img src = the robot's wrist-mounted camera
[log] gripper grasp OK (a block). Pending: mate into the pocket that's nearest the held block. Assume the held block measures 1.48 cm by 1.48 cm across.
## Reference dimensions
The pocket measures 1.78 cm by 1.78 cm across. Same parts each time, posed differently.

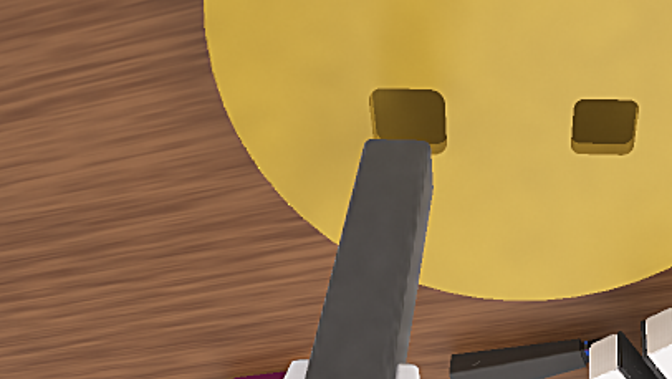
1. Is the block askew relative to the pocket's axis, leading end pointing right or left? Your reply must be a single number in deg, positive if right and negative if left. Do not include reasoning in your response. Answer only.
0.0
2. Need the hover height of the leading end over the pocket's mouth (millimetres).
17.7

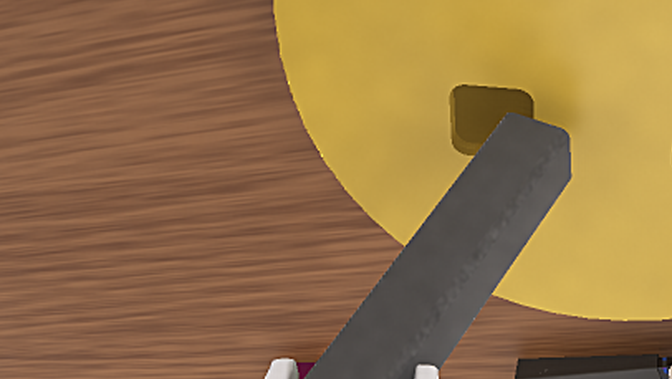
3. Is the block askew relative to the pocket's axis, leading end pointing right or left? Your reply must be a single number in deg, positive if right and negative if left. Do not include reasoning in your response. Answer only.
19.2
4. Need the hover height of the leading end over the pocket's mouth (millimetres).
6.8

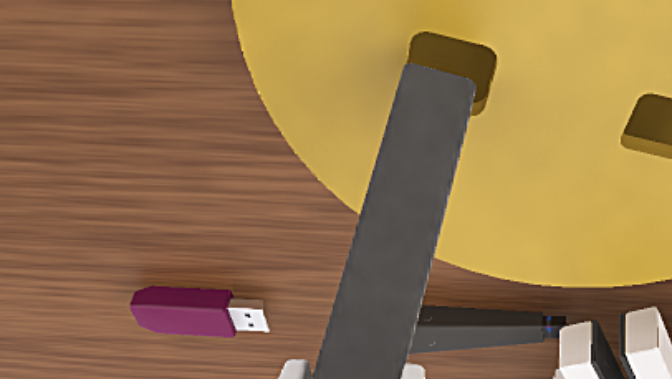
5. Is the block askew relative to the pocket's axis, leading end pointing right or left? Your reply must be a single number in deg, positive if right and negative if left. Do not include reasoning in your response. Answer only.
4.5
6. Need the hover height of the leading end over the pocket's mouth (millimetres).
4.8

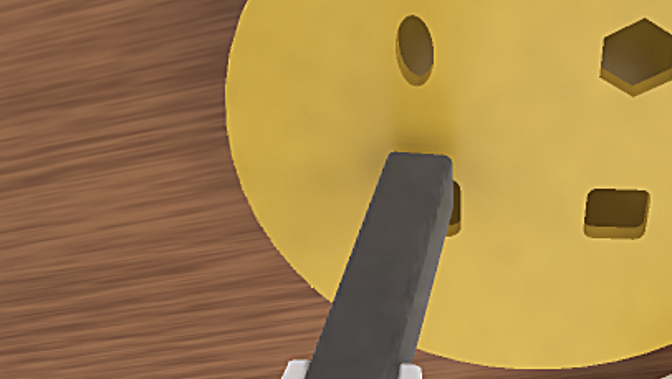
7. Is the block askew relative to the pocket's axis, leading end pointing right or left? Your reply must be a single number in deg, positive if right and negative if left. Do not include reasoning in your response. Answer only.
4.4
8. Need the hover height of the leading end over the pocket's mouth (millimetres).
6.0

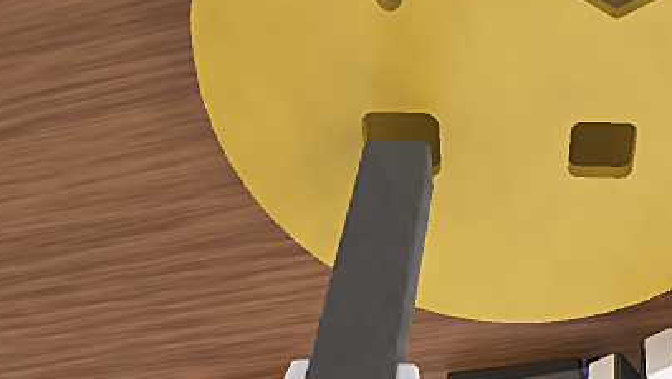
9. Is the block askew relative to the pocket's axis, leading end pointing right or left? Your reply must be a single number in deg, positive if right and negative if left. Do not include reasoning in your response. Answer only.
0.1
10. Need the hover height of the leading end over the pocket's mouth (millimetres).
9.6

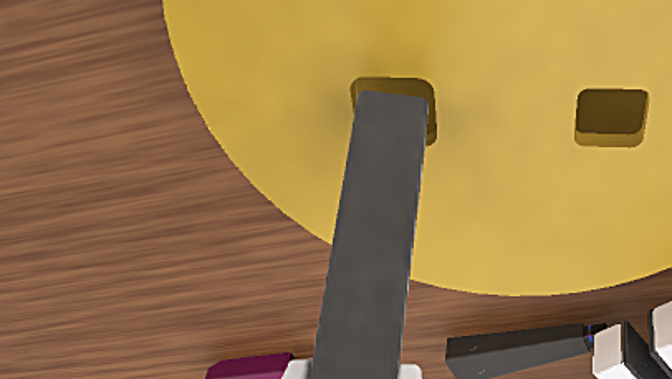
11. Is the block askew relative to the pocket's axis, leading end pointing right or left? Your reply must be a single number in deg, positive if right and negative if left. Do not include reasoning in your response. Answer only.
-1.9
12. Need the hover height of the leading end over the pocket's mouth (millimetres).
2.9

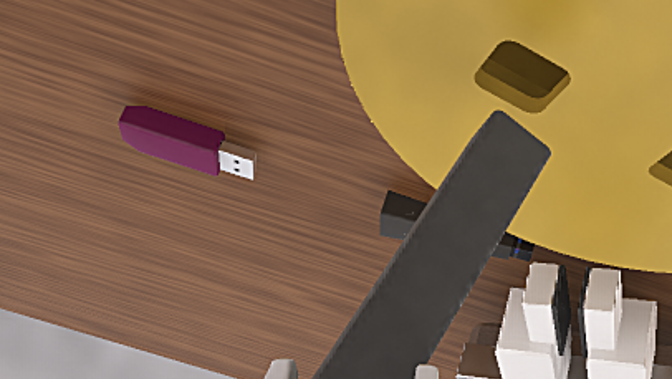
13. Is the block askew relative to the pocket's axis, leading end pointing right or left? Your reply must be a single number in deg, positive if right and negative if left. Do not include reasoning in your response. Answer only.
13.2
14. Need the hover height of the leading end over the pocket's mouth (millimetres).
18.6

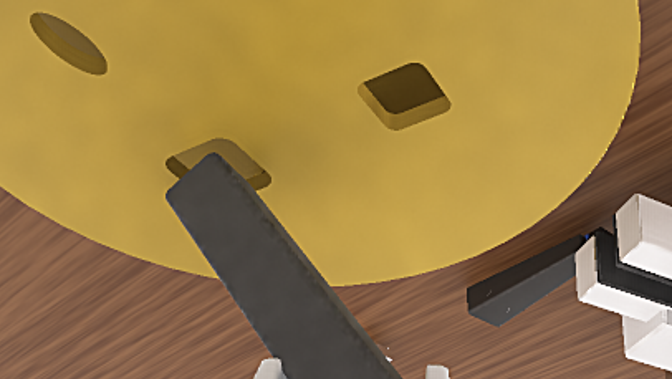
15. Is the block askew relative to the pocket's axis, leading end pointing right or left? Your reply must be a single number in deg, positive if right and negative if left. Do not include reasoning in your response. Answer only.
-24.7
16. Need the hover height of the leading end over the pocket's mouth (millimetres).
4.1
